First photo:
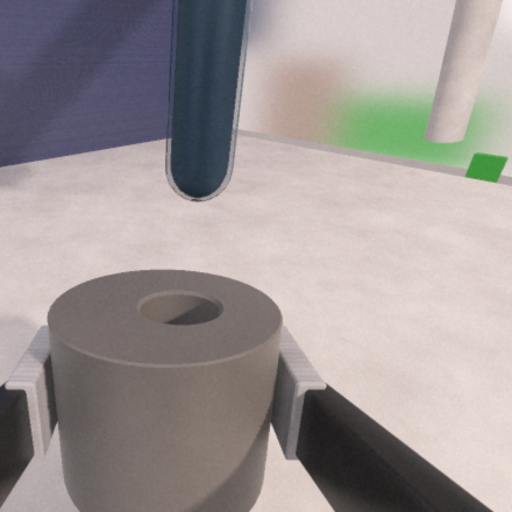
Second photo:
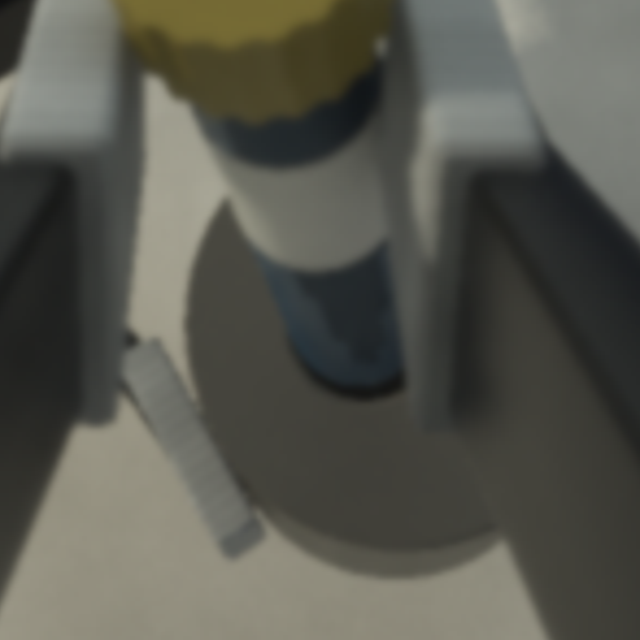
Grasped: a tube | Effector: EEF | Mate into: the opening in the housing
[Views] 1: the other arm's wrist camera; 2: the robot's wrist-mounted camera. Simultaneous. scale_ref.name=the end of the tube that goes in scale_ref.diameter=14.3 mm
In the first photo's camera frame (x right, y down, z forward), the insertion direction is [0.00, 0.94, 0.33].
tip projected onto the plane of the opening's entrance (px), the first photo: (192, 298)
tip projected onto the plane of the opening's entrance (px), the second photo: (362, 372)
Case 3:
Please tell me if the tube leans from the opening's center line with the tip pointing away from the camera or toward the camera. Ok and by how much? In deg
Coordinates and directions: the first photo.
away, 5°
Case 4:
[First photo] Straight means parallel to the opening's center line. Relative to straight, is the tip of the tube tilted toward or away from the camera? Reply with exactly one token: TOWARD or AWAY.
AWAY
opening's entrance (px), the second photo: (363, 322)
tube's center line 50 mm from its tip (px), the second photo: (309, 159)
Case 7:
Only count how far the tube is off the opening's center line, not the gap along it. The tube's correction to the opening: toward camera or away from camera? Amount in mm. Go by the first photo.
Toward camera, 5 mm.
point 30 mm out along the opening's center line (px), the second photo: (362, 259)
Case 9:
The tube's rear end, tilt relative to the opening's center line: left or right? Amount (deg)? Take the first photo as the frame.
right, 2°
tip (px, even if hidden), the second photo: (361, 330)
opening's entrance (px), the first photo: (179, 305)
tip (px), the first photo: (196, 200)
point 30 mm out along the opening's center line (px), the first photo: (182, 167)
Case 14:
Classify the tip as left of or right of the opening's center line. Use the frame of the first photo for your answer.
right
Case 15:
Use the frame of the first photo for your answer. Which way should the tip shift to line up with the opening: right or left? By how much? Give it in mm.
left, 3 mm
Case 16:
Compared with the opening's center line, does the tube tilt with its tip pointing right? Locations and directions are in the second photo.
yes
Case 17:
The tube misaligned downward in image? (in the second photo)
Yes
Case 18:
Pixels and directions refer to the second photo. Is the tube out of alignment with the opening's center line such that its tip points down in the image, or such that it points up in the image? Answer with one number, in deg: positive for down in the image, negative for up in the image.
3
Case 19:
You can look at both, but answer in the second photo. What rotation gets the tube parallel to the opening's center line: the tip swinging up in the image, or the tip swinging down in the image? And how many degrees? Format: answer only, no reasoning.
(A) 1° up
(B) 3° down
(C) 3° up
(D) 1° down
C
